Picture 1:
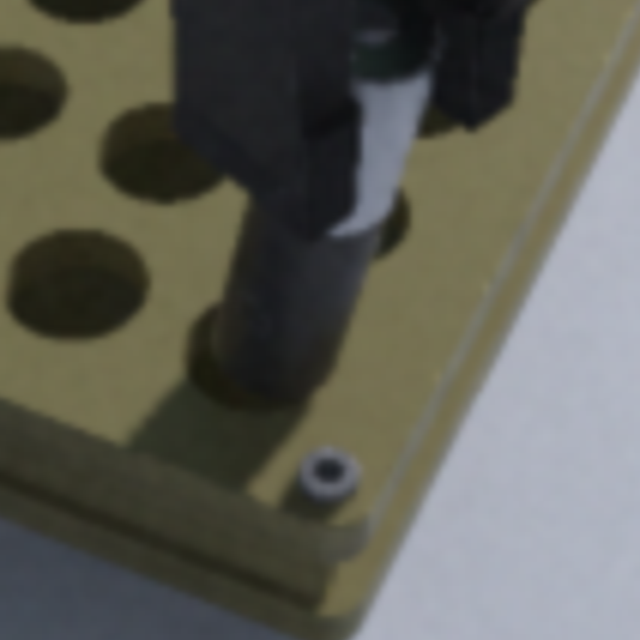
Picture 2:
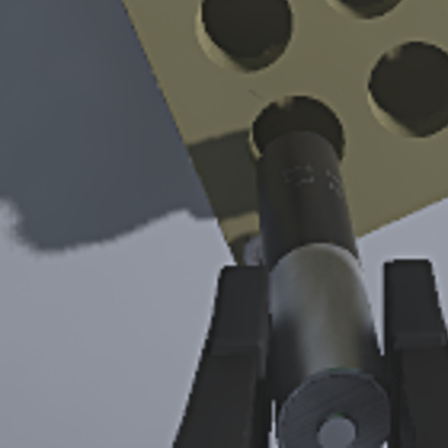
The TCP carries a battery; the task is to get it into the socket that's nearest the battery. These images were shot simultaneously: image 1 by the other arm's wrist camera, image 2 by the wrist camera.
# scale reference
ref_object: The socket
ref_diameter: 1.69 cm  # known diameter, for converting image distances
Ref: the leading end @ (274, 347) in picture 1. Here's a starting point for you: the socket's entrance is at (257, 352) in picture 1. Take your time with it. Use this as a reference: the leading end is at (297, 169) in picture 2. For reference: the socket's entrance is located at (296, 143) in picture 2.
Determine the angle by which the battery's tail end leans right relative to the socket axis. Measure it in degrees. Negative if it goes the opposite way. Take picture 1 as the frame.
9
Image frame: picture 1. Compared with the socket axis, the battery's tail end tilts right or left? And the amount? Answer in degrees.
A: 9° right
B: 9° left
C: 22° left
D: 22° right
A
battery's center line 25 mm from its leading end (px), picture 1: (318, 200)
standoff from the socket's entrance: 0.33 cm
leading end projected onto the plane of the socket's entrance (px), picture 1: (274, 366)
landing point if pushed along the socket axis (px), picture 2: (297, 159)
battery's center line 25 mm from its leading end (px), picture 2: (312, 274)
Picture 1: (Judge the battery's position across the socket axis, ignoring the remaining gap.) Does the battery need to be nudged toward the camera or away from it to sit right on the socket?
Away from it
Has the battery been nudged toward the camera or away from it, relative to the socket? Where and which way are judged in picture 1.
Toward it
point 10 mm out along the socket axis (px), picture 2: (295, 172)
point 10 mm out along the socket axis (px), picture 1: (258, 294)
